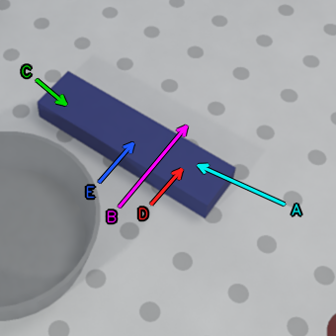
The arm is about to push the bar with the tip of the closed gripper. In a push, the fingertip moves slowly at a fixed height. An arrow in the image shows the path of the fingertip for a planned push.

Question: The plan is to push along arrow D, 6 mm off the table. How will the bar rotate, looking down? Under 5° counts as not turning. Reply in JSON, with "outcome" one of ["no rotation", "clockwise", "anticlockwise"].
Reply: {"outcome": "anticlockwise"}
